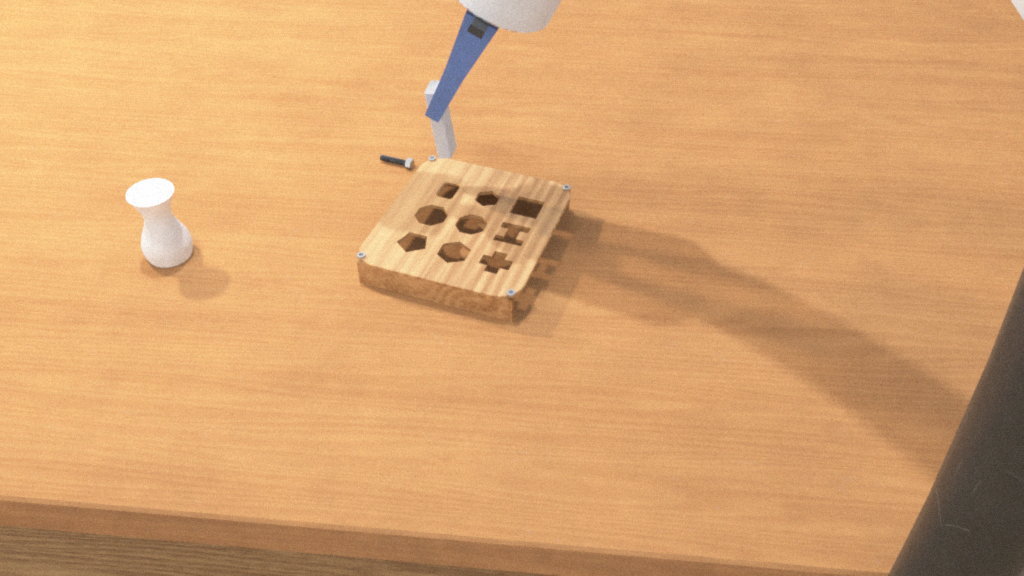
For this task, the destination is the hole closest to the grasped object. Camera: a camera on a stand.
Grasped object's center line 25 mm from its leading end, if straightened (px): [445, 120]
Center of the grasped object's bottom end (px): [447, 151]
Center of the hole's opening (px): [448, 189]

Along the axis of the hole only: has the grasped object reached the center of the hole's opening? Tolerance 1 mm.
No
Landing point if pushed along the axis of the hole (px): [449, 188]

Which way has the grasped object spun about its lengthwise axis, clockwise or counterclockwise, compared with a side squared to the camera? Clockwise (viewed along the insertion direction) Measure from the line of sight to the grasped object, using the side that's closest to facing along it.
Clockwise
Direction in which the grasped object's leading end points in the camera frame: [0.12, 0.71, 0.70]
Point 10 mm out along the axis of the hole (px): [448, 178]
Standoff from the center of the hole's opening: 32.1 mm
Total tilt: 7°
